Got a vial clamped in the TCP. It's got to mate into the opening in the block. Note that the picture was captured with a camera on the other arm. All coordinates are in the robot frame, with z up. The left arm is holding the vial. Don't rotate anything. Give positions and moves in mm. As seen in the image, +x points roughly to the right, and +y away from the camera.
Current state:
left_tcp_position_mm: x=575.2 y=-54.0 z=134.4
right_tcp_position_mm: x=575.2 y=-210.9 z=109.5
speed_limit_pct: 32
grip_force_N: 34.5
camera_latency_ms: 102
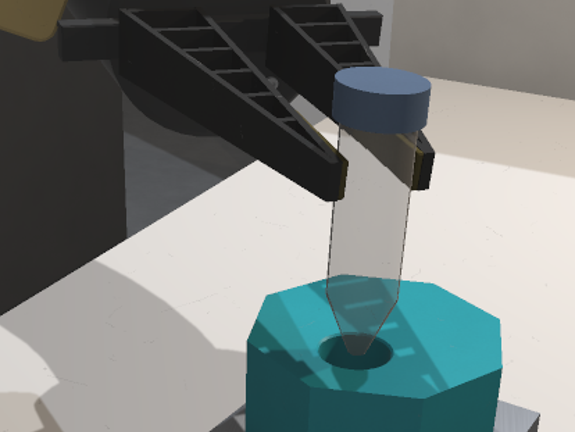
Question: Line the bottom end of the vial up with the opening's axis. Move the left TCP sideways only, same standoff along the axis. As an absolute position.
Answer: x=574.8 y=-53.1 z=134.4
